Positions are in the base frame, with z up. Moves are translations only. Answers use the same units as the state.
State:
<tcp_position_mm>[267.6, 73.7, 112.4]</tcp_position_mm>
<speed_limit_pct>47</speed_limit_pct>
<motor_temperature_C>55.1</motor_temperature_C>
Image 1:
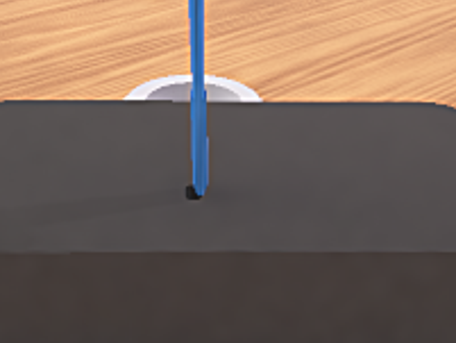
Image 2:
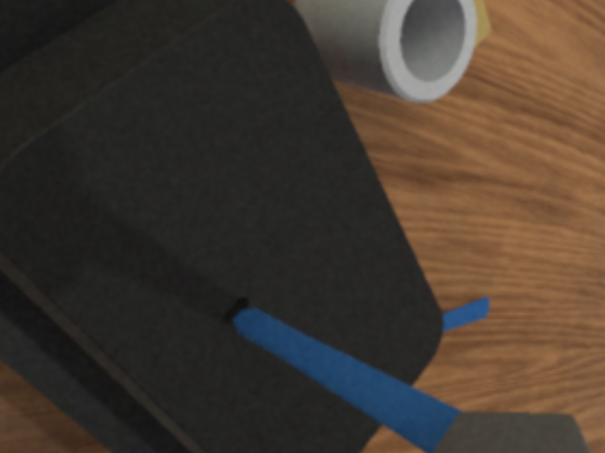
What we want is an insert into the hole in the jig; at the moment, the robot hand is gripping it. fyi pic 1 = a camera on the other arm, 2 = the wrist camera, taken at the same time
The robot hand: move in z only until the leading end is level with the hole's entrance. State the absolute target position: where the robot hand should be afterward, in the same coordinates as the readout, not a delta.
[267.6, 73.7, 112.2]

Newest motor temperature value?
55.1 C
